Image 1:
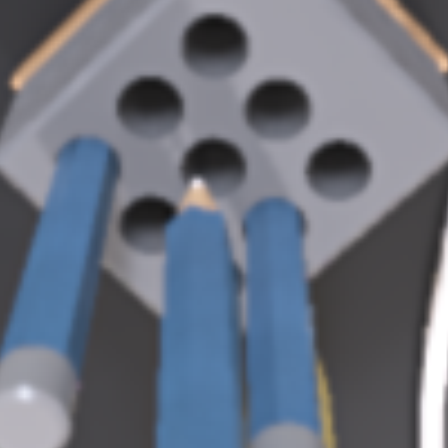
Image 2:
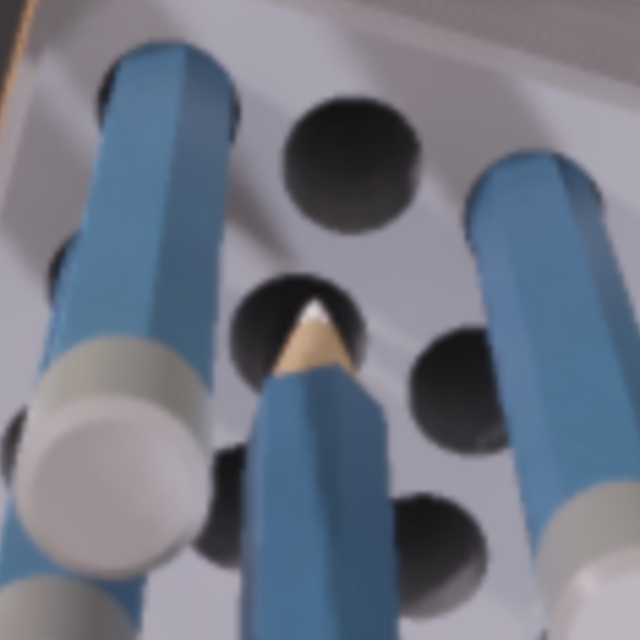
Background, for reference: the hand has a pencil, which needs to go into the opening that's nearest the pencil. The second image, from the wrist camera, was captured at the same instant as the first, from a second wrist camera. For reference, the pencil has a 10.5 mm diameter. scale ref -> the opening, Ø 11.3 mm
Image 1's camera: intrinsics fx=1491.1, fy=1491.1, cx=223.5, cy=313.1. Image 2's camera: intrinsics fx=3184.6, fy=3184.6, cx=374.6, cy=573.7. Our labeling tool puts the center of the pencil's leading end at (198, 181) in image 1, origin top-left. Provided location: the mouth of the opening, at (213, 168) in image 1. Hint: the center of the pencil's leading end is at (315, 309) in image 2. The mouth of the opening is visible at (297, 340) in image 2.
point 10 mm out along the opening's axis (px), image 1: (212, 191)
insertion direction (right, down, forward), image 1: [0.01, -0.45, 0.89]
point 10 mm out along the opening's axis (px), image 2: (298, 379)
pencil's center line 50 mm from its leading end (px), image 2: (317, 570)
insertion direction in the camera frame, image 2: [-0.02, -0.37, 0.93]
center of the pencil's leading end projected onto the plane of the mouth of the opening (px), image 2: (314, 306)
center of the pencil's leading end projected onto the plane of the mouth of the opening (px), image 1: (198, 178)
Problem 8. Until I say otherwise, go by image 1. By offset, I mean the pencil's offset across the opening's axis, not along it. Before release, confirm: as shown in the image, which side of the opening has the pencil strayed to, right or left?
Left
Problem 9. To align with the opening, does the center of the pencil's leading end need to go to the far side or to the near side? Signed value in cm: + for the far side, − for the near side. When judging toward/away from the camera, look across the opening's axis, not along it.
-0.2
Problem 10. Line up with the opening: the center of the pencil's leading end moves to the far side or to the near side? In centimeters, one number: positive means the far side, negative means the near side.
-0.2
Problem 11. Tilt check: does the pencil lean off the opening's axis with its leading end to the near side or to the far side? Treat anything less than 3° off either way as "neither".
neither
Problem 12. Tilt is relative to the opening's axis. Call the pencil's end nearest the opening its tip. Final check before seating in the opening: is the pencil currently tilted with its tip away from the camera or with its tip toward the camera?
It is tilted with its tip 2.3° away from the camera.
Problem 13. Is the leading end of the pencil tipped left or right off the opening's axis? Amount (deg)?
left, 1.4°
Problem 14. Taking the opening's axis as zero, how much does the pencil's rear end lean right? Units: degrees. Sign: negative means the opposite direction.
+1.4
